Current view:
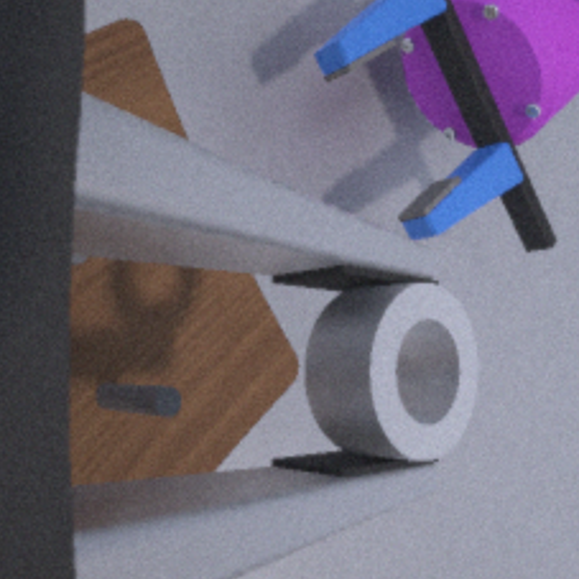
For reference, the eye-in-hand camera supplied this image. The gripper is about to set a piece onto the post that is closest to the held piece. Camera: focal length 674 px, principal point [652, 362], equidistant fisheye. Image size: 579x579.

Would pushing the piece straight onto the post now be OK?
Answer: Not yet. Swing the piece's rear end 2 deg nearer to the camera, pivoting on its leading end. Move the piece 6 mm toward the bottom of the picture and 8 mm nearer to the camera. Then guide it straight on.

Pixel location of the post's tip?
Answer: [168, 401]

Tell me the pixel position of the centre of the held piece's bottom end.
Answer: [363, 370]

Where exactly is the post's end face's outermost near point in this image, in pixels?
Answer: [156, 401]

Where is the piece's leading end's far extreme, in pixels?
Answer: [413, 374]

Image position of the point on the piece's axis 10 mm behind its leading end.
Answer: [412, 371]

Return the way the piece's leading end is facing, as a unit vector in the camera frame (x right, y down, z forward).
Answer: [-0.95, -0.01, 0.32]

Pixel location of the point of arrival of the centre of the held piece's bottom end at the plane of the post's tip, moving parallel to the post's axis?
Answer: [202, 370]

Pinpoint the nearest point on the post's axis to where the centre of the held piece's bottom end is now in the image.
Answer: [324, 412]
